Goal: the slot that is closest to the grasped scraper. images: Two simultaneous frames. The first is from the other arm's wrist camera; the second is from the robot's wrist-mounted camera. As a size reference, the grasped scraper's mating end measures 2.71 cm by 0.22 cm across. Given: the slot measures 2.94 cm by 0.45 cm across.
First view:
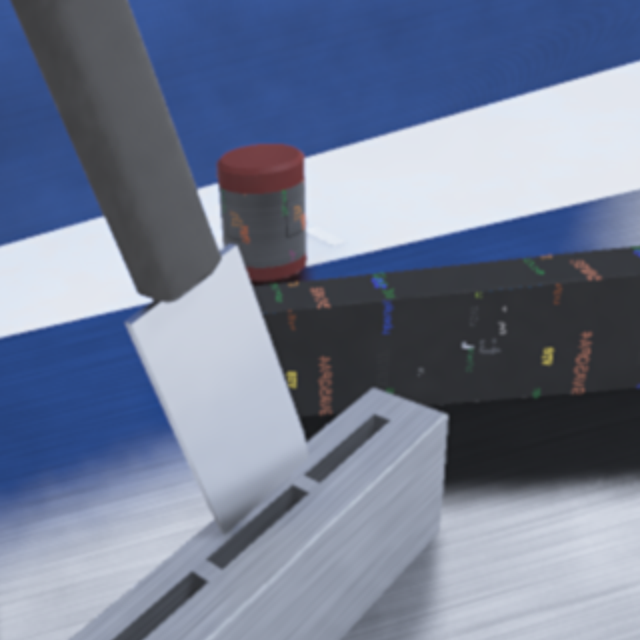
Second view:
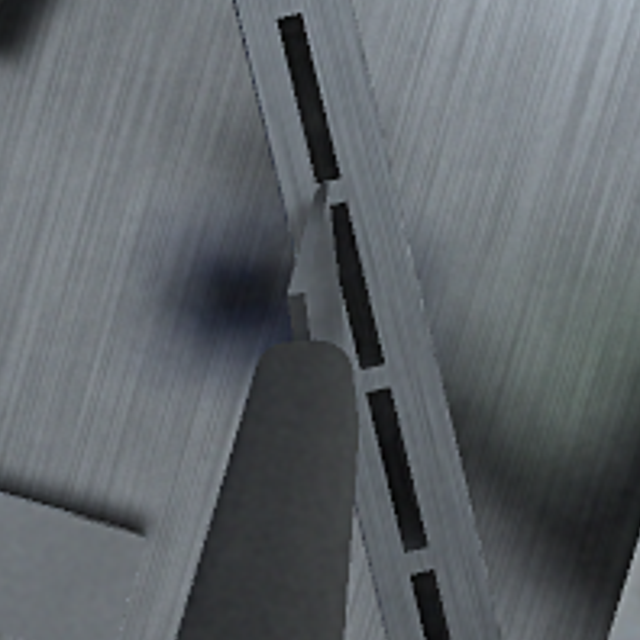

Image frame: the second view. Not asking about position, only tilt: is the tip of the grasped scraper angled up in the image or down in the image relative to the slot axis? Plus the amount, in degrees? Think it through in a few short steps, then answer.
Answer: Tip at (333, 258)
50 mm back along its center line: (312, 376)
If it were straight, that would be at (346, 291)
The difference has a component of 86.5 px down in the image
At about 7.67 px/mm, that's 86.5 / 7.67 = 11.3 mm
Its rear end leans asin(11.3 / 50) = 13° that way, so its tip points up in the image
Final answer: Up, 13°
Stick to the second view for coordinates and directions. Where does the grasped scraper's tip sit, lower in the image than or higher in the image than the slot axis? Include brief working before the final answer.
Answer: Tip at (333, 258), slot at (353, 286)
Gap along the axis ≈ 3.1 mm
Pushed straight in, it lands at (332, 256)
Its miss has a component of 29.5 px up in the image
Scale that way ≈ 5.72 px/mm
Offset = 29.5 / 5.72 = 5.2 mm
Final answer: Higher
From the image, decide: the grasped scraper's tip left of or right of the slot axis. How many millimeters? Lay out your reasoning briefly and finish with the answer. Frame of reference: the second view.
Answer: Tip at (333, 258), slot at (353, 286)
Gap along the axis ≈ 3.1 mm
Pushed straight in, it lands at (332, 256)
Its miss has a component of 21.2 px left
Scale that way ≈ 5.77 px/mm
Offset = 21.2 / 5.77 = 3.7 mm
Final answer: Left, 3.7 mm
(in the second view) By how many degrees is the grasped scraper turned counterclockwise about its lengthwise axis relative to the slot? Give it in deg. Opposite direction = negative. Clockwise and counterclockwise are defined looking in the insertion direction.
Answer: -7
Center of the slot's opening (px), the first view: (259, 524)
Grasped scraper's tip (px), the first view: (266, 494)
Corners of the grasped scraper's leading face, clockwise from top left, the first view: (221, 533), (305, 455), (309, 457), (225, 535)
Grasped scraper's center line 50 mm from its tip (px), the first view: (192, 307)
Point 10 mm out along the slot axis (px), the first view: (256, 488)
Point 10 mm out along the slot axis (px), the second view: (356, 292)
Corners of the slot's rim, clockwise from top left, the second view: (321, 207), (346, 201), (385, 364), (360, 370)
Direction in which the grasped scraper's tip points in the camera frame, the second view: [0.08, -0.27, 0.96]
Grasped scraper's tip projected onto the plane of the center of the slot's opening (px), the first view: (267, 505)
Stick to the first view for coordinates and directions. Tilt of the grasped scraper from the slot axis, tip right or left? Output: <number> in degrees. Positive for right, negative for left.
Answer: +14
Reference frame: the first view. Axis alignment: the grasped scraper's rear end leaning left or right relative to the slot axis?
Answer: Left
